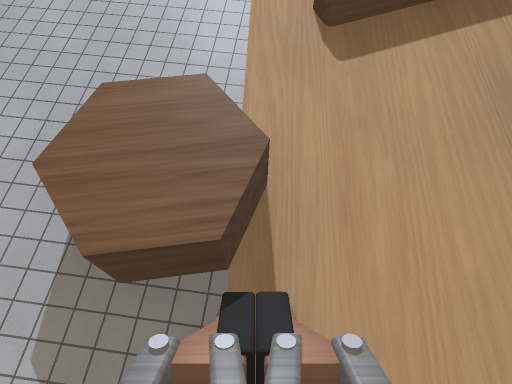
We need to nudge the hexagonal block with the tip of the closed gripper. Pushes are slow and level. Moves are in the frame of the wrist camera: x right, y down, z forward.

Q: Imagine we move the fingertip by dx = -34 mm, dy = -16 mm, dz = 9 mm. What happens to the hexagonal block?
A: It slides, and turns clockwise by about 10° (seen from above).

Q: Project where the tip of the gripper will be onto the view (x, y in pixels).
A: [149, 256]

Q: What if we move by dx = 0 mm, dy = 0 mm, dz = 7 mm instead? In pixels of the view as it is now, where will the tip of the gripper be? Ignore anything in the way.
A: [255, 307]

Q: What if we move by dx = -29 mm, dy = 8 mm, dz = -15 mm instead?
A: [140, 367]

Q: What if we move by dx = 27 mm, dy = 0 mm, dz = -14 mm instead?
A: [361, 334]
